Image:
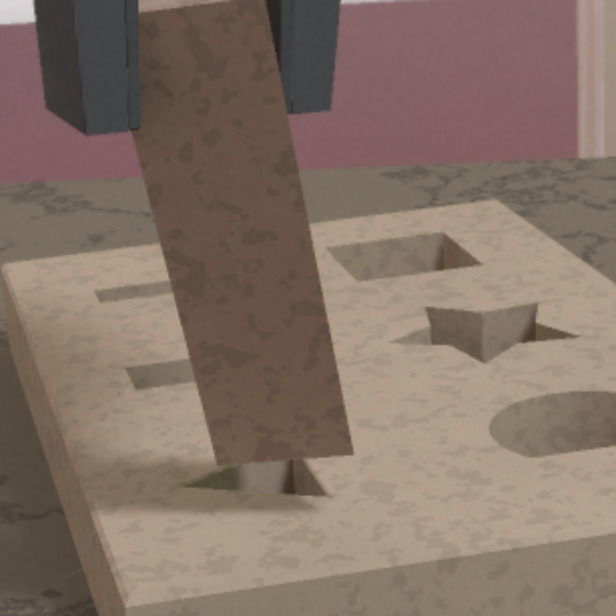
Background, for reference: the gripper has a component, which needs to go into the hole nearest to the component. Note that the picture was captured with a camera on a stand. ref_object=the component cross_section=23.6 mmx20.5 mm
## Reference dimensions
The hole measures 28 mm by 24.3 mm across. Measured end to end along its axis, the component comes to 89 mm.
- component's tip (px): (288, 435)
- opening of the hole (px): (266, 473)
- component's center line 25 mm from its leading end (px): (263, 323)
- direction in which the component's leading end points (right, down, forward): [0.22, 0.76, 0.62]
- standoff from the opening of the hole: 13.7 mm
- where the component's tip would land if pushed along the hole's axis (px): (292, 507)
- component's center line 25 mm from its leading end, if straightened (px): (279, 297)
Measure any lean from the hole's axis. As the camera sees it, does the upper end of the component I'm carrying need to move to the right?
Yes
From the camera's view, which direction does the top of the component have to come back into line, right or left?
Right
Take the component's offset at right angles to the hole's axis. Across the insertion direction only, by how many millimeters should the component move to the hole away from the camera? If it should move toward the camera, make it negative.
+15.9 mm
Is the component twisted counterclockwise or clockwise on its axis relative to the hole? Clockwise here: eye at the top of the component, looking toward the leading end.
counterclockwise
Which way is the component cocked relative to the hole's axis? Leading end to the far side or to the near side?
far side
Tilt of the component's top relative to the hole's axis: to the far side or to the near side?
near side
